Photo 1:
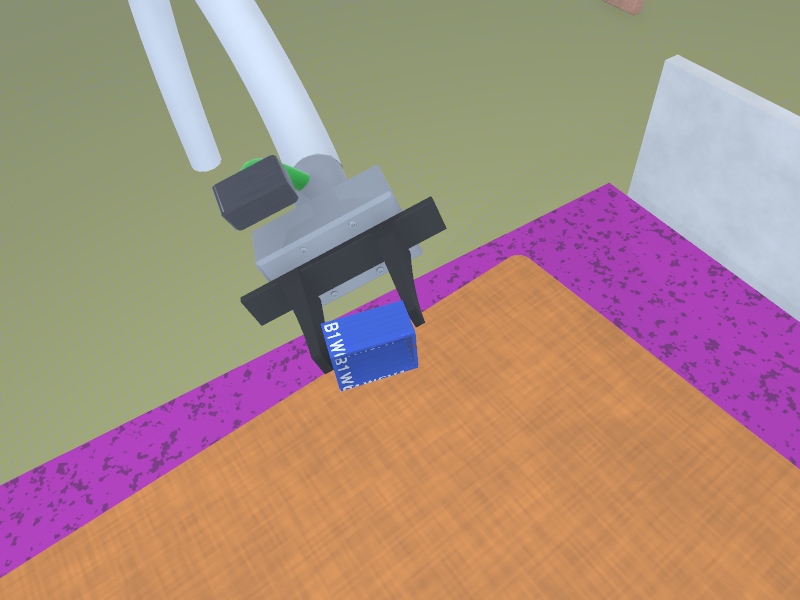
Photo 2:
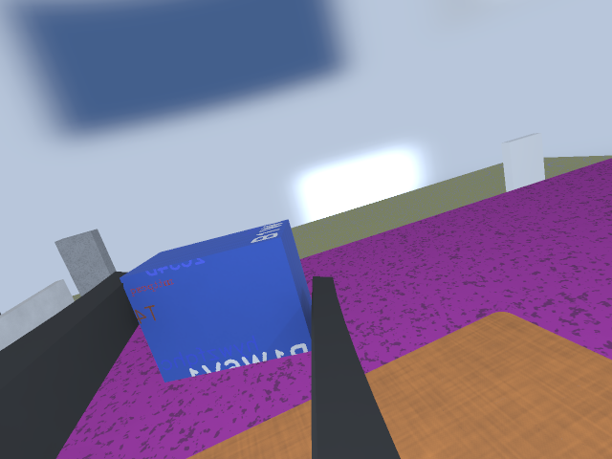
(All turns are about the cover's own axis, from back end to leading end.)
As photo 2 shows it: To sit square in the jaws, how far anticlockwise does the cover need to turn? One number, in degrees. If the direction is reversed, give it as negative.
-16.3

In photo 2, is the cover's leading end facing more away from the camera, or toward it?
Away

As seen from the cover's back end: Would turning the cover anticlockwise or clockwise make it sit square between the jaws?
Clockwise

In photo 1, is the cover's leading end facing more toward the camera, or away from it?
Toward

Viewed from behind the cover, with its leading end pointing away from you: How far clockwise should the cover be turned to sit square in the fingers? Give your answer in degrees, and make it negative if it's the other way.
16.3

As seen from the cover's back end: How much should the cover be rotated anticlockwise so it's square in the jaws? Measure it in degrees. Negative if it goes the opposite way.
-16.3
